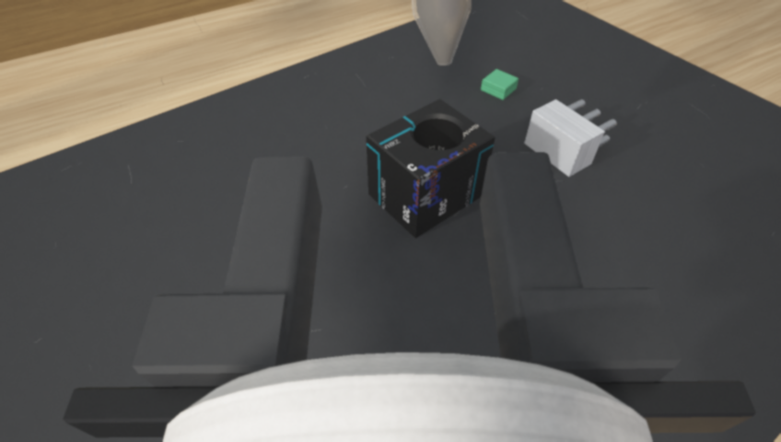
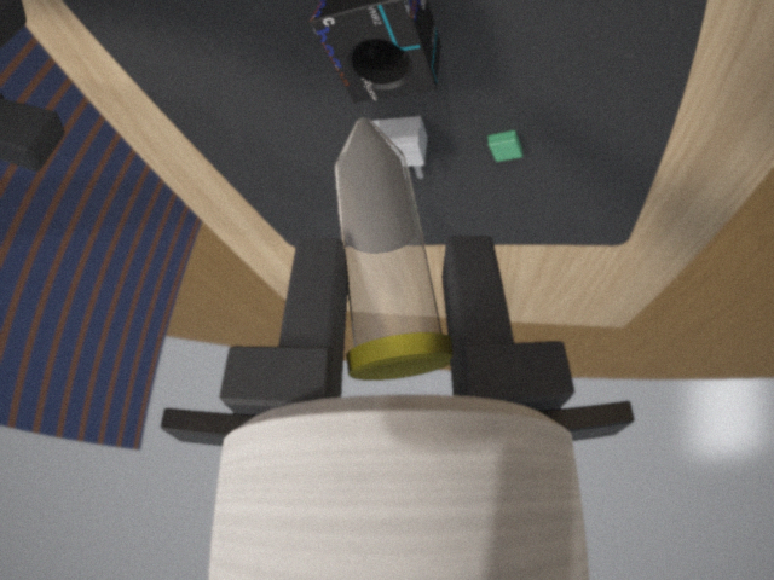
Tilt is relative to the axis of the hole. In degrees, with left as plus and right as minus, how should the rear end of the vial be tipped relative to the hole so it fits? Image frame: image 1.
-8.3°
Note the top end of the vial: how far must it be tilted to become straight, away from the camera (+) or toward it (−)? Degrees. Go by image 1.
-13.4°
